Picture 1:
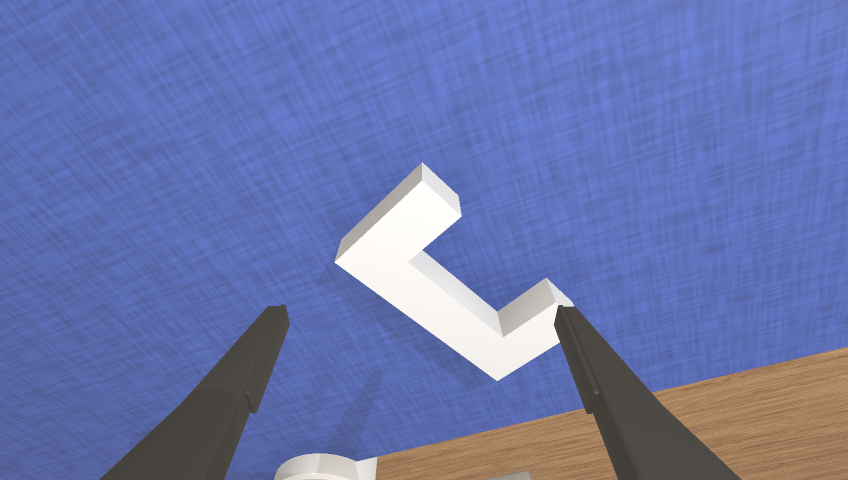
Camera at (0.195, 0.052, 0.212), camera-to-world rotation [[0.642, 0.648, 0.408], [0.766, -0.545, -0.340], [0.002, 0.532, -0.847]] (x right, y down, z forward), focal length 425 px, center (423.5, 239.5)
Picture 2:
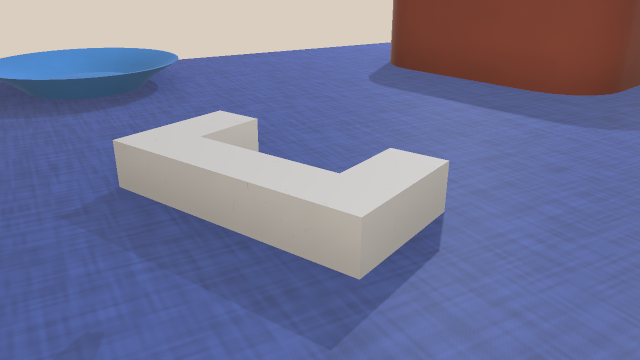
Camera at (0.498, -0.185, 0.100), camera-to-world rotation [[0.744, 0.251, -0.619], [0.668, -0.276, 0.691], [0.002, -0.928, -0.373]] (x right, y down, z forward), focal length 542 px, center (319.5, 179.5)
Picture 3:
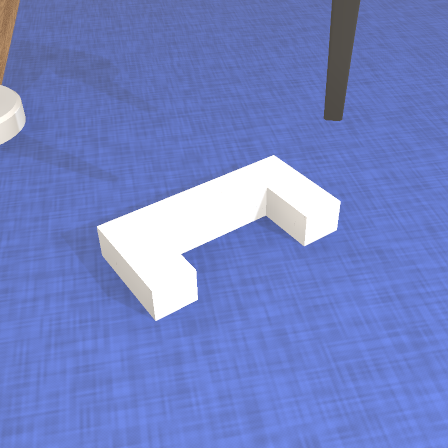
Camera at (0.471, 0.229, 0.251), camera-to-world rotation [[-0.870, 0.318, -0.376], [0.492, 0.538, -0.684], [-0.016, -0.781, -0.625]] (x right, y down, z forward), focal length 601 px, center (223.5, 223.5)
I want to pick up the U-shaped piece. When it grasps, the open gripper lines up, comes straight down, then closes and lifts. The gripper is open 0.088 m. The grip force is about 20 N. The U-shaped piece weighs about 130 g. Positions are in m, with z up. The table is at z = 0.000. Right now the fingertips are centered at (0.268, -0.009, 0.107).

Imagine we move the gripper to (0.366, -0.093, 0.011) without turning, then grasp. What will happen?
A finger hits the U-shaped piece on the way in.

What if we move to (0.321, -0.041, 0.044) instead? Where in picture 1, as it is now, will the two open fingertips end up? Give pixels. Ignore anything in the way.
(357, 320) and (523, 320)

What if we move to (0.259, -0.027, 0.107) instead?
(231, 324) and (494, 324)

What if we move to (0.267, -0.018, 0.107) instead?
(268, 325) and (531, 325)

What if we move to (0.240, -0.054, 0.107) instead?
(137, 330) and (398, 330)

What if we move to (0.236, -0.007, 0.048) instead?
(271, 169) and (484, 170)
